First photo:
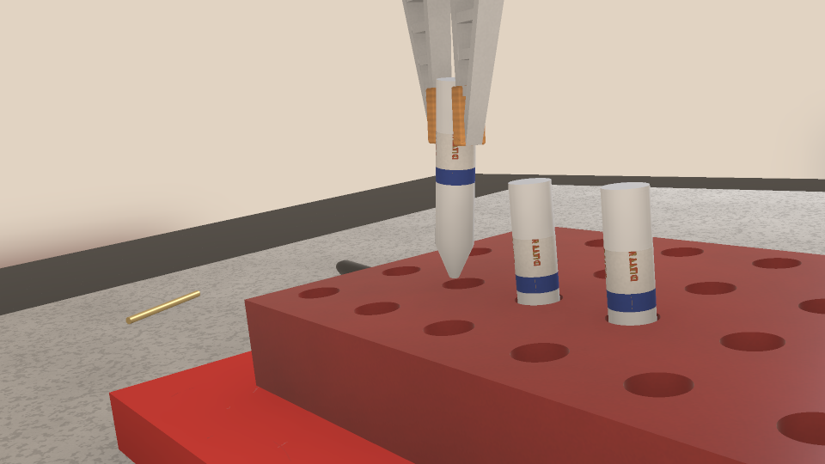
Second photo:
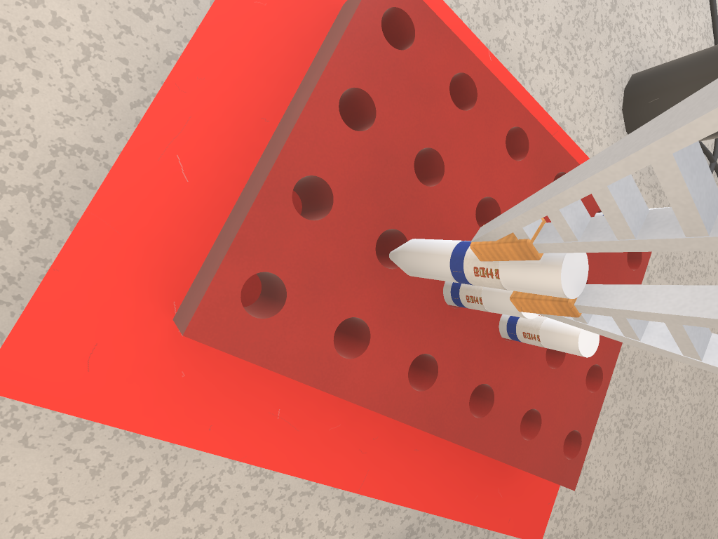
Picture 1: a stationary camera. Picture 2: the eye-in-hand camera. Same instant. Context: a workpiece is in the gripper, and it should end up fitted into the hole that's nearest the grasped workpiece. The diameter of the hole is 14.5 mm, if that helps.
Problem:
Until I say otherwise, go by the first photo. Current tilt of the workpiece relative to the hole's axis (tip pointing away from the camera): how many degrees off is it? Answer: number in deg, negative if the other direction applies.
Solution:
5
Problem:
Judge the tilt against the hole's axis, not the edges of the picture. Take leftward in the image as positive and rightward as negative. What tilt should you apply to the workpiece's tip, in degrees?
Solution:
-6°
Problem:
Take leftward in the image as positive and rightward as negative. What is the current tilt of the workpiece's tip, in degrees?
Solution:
6°
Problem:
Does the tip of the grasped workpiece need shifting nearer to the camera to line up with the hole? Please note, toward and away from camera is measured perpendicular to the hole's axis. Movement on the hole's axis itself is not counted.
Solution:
no
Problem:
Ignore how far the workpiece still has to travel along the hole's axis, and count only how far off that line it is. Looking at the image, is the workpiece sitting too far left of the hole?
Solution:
Yes
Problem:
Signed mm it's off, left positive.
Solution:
3 mm
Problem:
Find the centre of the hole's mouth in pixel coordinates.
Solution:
(463, 283)
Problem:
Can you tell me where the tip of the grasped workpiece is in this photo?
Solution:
(454, 276)
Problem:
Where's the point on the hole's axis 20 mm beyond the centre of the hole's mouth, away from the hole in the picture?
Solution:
(457, 224)
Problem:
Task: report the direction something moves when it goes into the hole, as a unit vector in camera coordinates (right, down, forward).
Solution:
[0.10, 0.98, 0.18]
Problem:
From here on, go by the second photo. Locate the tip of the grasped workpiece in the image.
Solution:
(392, 255)
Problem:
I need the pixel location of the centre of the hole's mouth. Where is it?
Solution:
(392, 249)
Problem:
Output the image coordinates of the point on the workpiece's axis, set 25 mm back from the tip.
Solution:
(445, 260)
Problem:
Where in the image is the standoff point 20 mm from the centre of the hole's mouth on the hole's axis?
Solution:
(427, 248)
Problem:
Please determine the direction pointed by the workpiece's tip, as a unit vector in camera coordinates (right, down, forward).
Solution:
[-0.59, -0.09, 0.80]
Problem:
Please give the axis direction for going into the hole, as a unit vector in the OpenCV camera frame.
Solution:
[-0.48, -0.04, 0.88]
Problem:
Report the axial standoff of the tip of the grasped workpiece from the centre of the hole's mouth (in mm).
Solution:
3
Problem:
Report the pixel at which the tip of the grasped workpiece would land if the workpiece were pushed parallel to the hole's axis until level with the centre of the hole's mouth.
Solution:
(388, 255)
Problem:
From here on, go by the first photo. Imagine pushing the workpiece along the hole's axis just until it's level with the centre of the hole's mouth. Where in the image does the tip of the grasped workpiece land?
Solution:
(455, 285)
